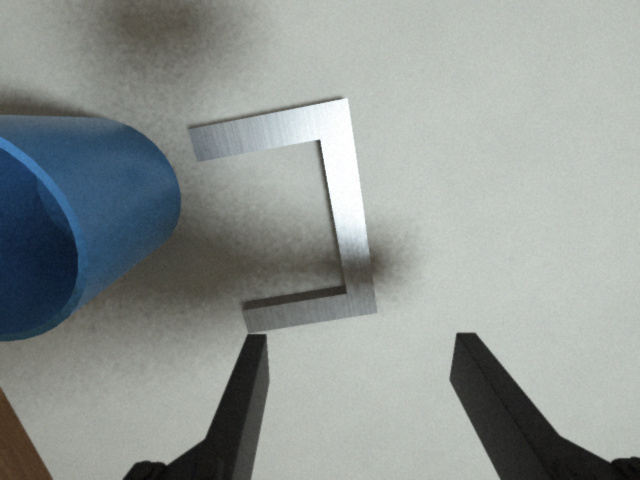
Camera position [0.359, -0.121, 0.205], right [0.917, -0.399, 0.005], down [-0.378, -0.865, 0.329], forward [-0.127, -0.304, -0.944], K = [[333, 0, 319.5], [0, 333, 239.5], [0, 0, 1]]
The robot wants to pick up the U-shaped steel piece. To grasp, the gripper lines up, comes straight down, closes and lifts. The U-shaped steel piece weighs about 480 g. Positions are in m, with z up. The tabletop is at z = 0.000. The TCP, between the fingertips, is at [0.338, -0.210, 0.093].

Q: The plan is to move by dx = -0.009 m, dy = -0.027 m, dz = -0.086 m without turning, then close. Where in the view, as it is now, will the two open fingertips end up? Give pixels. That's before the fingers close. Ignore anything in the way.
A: [291, 308] and [402, 308]

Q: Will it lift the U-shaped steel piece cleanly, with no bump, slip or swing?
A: No.
